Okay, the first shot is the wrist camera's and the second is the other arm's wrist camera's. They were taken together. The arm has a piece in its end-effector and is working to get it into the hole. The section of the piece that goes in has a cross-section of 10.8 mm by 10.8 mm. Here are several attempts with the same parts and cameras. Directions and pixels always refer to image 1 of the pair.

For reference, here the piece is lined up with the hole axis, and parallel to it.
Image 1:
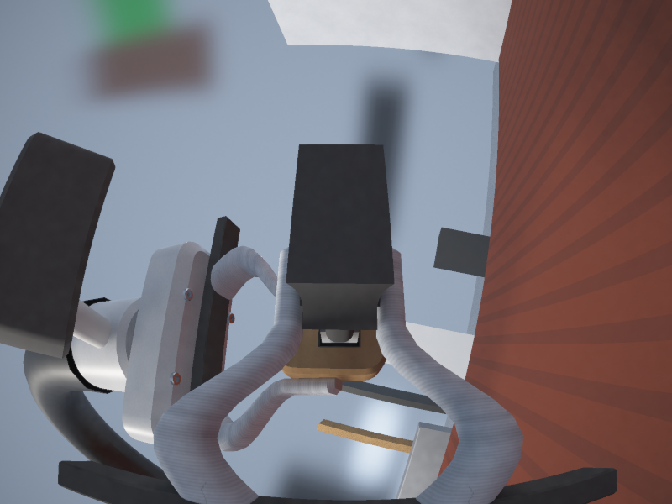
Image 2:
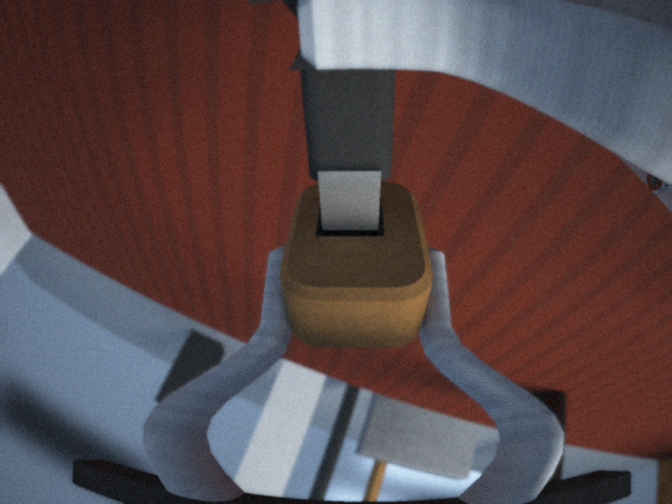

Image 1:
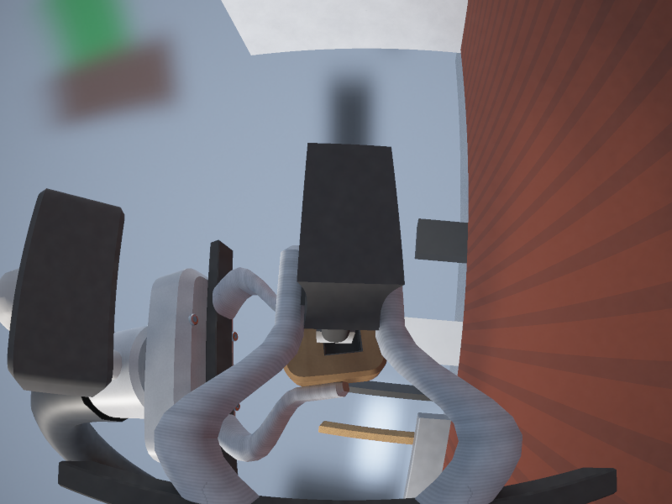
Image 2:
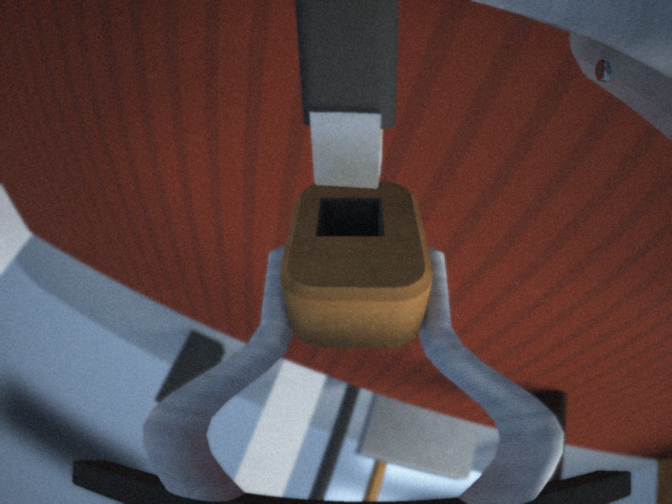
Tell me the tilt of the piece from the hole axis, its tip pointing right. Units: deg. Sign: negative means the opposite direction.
-3
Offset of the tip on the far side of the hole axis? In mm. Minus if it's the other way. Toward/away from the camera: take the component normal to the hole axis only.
0
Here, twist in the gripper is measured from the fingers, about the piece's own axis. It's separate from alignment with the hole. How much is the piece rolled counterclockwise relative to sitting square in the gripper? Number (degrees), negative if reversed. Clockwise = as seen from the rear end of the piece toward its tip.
0
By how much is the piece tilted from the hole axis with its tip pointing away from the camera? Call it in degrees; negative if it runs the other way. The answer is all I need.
0
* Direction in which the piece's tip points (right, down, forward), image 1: [-0.03, 0.45, 0.89]

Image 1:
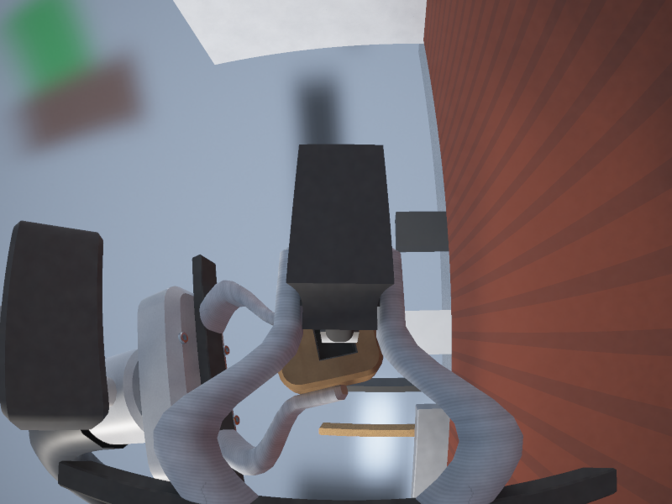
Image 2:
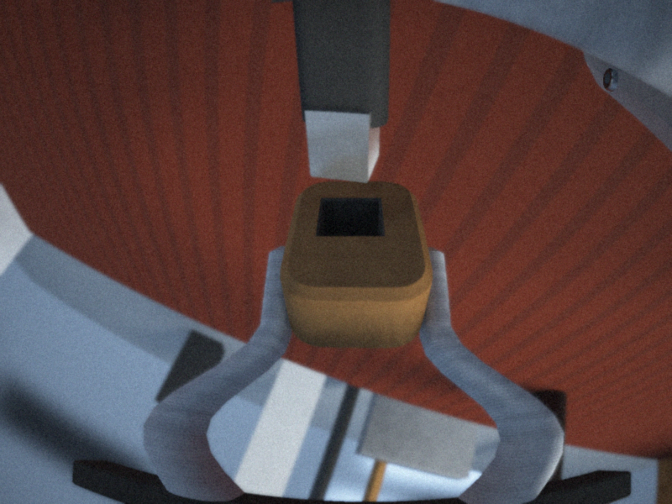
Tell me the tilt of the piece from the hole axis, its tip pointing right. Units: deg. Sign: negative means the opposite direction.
0
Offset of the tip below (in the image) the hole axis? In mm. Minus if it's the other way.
-1
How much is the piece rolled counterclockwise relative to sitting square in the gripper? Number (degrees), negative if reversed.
0
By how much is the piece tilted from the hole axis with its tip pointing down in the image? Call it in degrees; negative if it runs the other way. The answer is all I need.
0
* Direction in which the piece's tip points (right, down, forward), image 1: [0.02, 0.45, 0.89]

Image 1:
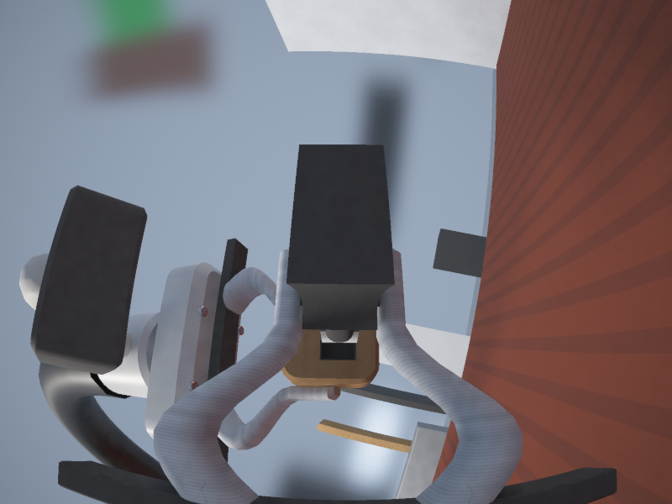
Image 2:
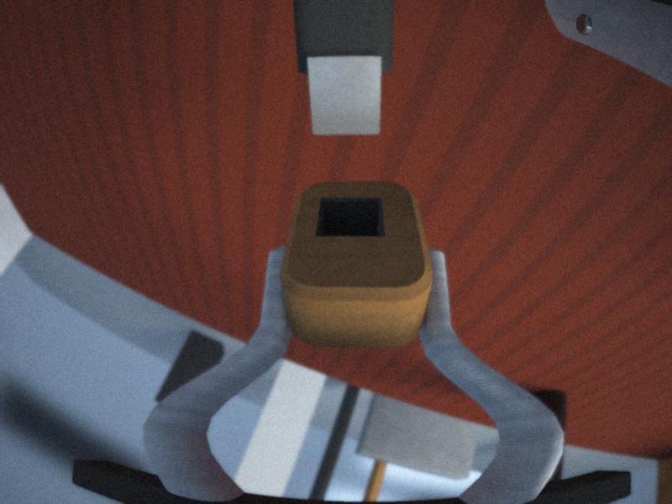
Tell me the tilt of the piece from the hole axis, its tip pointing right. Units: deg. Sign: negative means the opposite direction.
0
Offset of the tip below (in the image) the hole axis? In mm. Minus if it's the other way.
0
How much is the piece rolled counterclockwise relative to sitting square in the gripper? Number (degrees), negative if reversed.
0
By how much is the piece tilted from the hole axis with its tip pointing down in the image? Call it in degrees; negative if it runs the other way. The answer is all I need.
0
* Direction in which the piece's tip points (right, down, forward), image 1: [0.01, 0.45, 0.89]
